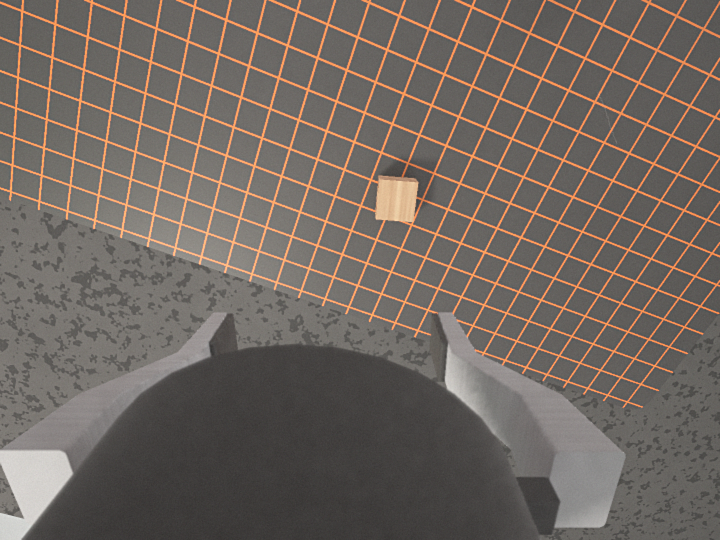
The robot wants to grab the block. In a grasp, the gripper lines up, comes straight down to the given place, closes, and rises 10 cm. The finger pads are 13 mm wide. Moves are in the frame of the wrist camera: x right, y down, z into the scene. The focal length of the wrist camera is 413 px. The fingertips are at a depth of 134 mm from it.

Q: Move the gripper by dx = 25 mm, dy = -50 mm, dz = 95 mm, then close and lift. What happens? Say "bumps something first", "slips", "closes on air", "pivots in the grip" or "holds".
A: closes on air

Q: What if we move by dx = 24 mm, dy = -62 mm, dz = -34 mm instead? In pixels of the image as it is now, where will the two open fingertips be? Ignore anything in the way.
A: (293, 95) and (554, 94)

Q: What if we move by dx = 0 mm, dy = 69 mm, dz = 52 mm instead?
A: (270, 465) and (410, 465)

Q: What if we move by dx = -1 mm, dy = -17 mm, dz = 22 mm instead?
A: (251, 277) and (417, 277)

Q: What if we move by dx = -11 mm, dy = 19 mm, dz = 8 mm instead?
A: (212, 381) and (395, 381)

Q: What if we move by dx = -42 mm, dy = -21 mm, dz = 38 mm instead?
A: (162, 266) and (313, 266)

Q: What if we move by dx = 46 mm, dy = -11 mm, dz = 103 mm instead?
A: (370, 286) and (480, 285)

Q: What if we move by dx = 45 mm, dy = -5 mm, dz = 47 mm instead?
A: (369, 303) and (513, 303)

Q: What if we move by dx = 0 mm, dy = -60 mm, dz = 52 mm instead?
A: (270, 180) and (410, 179)
